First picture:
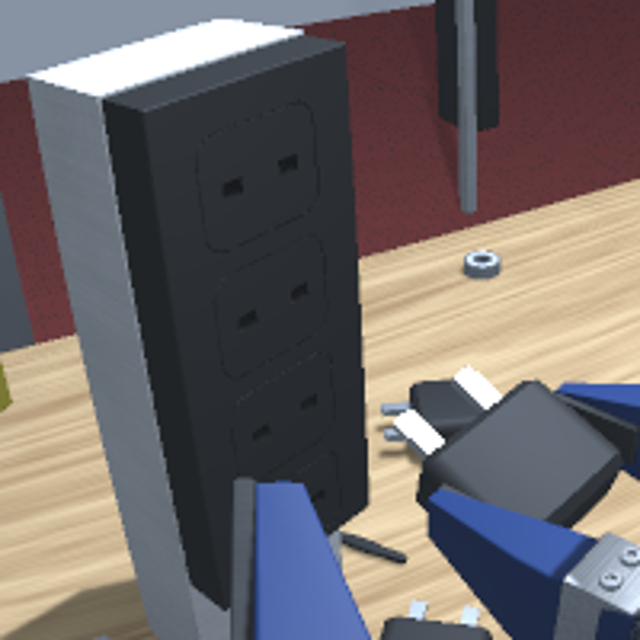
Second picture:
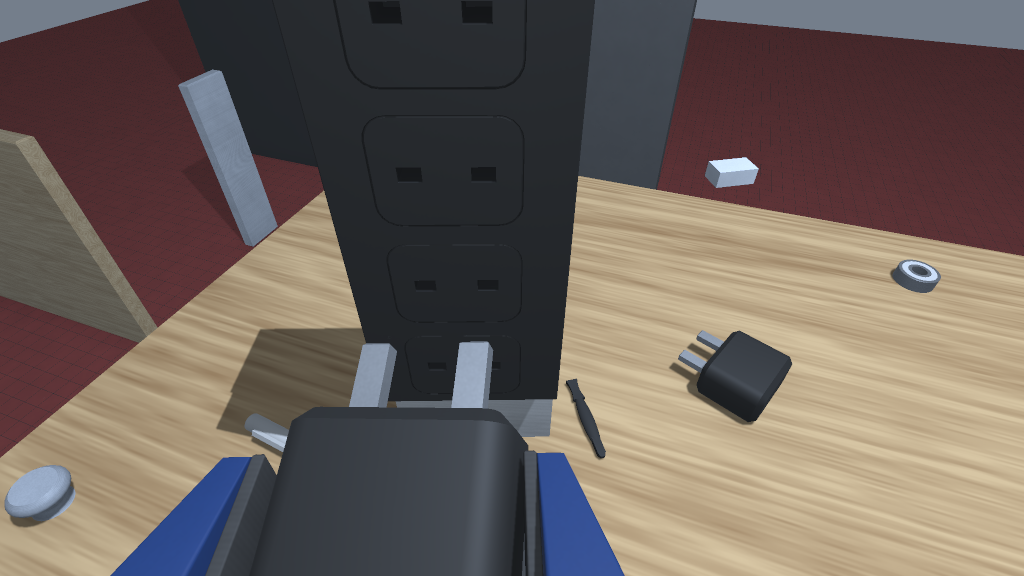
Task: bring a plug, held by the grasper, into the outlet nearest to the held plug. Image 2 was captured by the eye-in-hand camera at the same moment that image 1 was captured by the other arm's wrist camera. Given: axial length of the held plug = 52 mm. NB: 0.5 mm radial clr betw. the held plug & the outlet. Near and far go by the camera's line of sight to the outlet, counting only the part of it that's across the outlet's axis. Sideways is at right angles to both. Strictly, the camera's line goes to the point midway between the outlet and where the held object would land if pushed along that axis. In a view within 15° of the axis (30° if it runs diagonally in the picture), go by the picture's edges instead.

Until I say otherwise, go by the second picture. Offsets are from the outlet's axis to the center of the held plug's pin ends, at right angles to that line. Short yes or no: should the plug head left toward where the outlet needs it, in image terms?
Yes
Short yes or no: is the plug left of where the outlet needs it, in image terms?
No
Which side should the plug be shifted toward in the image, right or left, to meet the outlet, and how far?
Left, 2 mm
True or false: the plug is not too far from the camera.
False
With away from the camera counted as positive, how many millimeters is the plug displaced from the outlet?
6 mm
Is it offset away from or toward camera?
Away
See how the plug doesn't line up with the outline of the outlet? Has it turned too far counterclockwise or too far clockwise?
counterclockwise
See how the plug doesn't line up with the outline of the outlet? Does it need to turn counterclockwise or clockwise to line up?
clockwise
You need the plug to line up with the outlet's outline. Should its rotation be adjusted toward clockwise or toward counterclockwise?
It should be adjusted toward clockwise.
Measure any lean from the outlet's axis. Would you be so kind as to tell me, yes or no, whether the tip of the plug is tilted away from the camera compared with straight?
No
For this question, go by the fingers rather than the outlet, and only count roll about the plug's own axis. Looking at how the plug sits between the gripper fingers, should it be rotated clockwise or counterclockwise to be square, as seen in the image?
Clockwise
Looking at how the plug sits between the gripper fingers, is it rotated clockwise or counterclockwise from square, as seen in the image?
Counterclockwise
